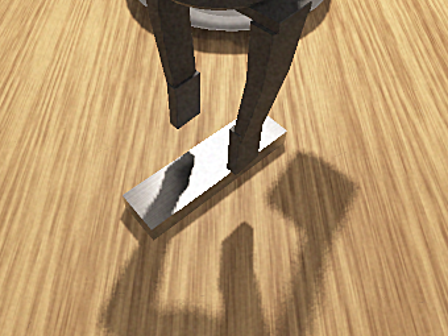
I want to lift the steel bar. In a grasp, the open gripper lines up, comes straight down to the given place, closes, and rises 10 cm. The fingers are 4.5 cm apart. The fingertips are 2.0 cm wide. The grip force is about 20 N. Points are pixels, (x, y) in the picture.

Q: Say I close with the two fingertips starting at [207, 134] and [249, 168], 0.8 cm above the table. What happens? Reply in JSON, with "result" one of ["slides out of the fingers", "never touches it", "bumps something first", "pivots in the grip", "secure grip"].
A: {"result": "secure grip"}
